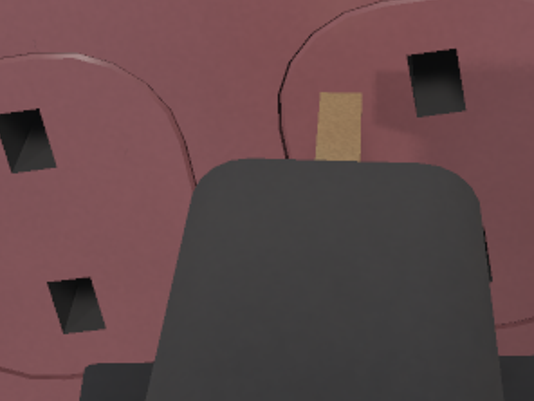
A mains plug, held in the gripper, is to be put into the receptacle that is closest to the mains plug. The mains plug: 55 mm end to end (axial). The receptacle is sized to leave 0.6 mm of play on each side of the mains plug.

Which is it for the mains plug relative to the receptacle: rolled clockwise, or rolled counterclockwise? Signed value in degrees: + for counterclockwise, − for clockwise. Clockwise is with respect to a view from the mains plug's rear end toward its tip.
-10
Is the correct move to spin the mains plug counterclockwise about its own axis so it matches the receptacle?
yes
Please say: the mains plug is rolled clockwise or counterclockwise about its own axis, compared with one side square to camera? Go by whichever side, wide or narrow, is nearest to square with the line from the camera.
counterclockwise
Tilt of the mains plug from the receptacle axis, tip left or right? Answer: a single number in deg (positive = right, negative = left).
+1
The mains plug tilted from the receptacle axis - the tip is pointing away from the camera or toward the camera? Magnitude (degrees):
0°
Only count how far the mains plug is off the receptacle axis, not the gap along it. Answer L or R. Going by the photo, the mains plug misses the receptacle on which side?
L
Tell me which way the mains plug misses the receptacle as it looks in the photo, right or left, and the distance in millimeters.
Left, 12 millimeters
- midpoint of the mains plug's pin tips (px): (339, 211)
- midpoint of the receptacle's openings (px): (451, 173)
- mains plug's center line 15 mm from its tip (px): (335, 307)
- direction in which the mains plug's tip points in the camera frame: [0.07, -0.41, 0.91]
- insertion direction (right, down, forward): [0.05, -0.41, 0.91]
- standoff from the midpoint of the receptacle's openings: 7 mm
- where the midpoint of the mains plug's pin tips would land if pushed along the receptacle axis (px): (340, 174)
